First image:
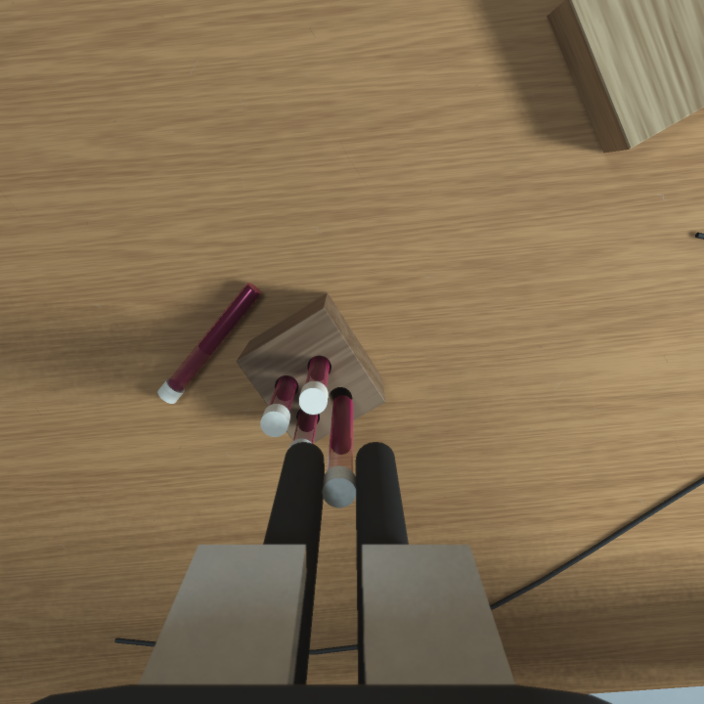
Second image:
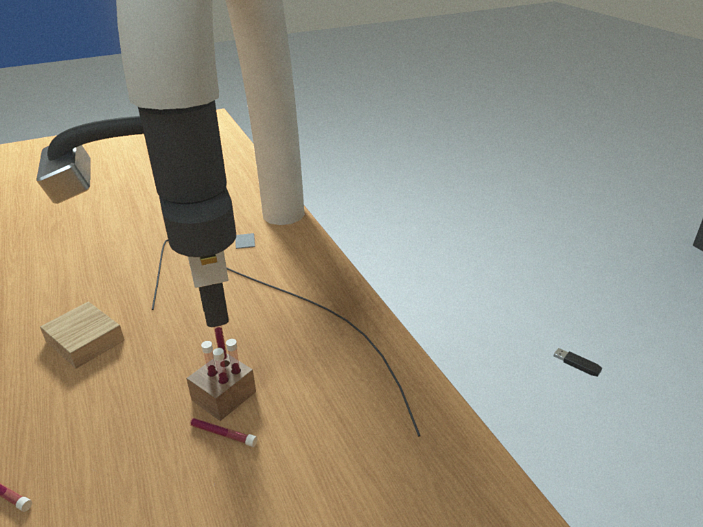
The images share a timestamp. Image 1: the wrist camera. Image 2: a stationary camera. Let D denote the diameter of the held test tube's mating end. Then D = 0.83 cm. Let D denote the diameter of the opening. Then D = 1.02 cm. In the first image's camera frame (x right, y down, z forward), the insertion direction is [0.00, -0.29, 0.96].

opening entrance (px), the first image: (340, 398)
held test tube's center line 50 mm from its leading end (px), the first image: (340, 461)
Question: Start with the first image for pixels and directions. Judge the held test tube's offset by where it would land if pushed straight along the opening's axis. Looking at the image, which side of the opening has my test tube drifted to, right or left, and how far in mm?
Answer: Right, 1 mm
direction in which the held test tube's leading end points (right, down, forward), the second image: [0.01, 0.82, 0.57]
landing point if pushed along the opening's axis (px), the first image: (343, 397)
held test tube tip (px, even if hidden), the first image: (342, 403)
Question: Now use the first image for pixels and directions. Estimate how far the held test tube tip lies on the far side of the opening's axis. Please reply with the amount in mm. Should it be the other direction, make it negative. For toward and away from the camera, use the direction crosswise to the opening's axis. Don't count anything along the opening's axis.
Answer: 0
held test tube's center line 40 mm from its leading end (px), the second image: (218, 328)
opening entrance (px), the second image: (224, 363)
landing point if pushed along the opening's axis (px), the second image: (224, 363)
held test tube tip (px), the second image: (223, 358)
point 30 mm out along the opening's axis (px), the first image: (338, 427)
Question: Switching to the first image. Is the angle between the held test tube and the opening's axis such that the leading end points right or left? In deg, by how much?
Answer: 0°
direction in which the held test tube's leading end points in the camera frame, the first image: [0.00, -0.29, 0.96]
